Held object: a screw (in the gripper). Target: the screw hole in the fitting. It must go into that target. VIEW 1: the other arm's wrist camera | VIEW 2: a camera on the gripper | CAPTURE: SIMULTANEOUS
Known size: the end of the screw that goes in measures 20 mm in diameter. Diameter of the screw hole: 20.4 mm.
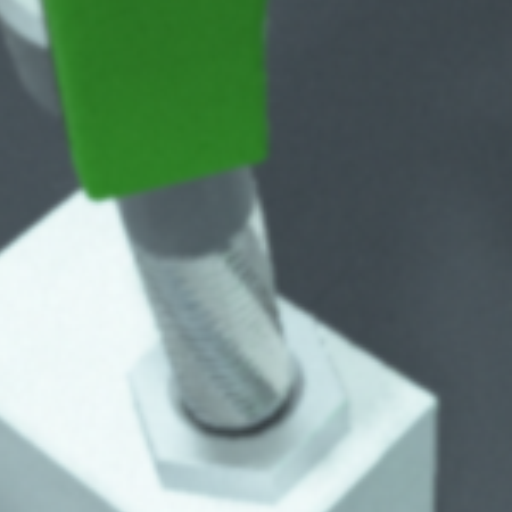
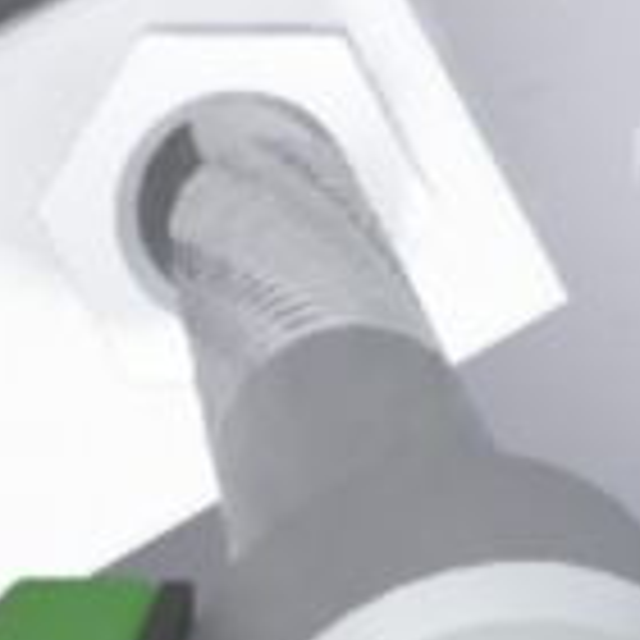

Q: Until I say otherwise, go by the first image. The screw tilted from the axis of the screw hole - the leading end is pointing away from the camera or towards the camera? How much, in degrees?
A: 10° away

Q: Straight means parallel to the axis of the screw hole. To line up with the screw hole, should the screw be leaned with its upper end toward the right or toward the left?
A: Its upper end should be leaned toward the right.

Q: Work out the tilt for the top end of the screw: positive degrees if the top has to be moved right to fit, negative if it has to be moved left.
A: +4°

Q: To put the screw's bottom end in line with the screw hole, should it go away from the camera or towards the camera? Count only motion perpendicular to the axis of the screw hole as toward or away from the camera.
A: away

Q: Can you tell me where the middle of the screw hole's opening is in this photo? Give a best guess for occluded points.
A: (235, 383)

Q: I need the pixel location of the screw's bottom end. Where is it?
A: (234, 378)

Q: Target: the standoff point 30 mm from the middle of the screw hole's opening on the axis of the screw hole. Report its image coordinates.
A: (221, 273)

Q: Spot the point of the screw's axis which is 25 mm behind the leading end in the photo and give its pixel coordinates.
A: (215, 308)

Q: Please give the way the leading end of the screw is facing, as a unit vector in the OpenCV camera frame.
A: [0.10, 0.50, 0.86]

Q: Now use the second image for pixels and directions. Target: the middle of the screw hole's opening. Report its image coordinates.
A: (236, 210)

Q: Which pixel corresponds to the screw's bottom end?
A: (269, 230)

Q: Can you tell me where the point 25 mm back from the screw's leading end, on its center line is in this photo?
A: (299, 315)

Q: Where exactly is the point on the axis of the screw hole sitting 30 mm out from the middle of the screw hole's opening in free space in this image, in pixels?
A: (214, 276)

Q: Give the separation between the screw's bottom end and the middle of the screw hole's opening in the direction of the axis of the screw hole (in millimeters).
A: 6

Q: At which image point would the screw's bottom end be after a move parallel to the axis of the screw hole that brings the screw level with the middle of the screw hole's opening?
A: (272, 218)

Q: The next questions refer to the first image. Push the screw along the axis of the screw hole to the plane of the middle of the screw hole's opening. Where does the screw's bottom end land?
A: (237, 400)
